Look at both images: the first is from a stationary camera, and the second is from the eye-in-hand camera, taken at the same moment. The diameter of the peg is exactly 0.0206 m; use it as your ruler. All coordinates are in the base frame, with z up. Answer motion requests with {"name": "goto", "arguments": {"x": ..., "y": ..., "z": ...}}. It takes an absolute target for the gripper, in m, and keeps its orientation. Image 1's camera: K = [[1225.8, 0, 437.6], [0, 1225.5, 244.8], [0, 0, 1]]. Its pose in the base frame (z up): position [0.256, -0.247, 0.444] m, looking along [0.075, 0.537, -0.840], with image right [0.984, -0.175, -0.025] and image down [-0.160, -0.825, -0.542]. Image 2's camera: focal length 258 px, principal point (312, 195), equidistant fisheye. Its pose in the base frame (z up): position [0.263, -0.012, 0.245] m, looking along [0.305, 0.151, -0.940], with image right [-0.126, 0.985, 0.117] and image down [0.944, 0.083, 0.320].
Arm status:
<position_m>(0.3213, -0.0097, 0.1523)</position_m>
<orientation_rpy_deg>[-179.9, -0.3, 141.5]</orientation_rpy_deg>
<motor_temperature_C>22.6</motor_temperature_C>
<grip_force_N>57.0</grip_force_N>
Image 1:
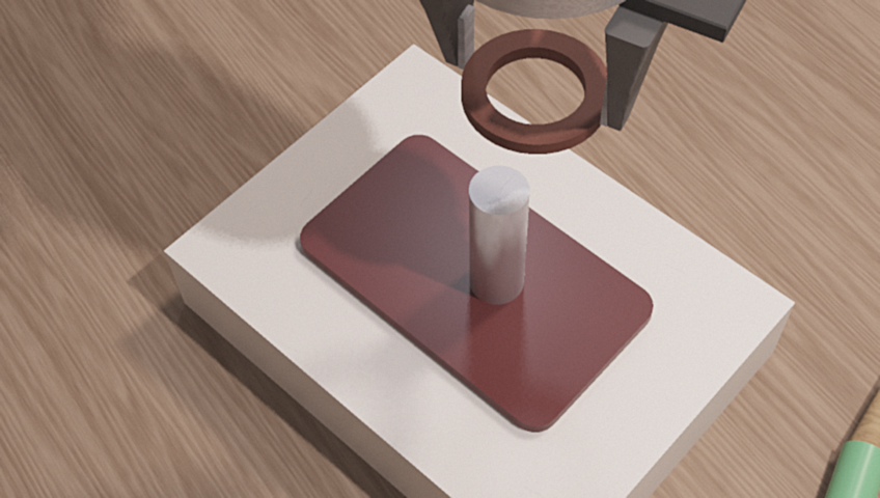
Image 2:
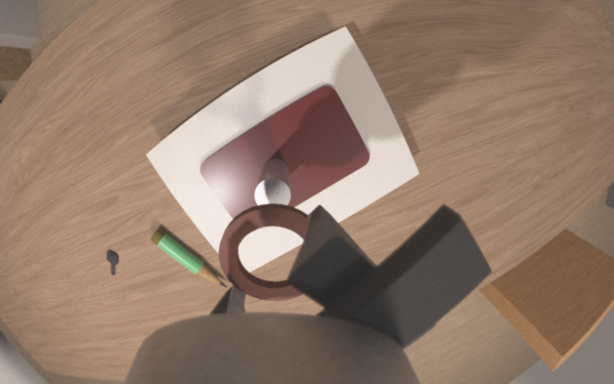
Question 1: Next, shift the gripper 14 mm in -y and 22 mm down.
{"name": "goto", "arguments": {"x": 0.3213, "y": -0.0237, "z": 0.1303}}
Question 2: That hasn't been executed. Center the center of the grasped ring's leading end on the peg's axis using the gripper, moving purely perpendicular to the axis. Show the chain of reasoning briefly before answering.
Now at (0.3213, -0.0097, 0.1523)
Move by (-0.0109, -0.0023, 0.0000)
x: 0.3213 - 0.0109 = 0.3104
y: -0.0097 - 0.0023 = -0.0120
z: 0.1523 + 0.0000 = 0.1523
Final answer: {"name": "goto", "arguments": {"x": 0.3104, "y": -0.0120, "z": 0.1523}}
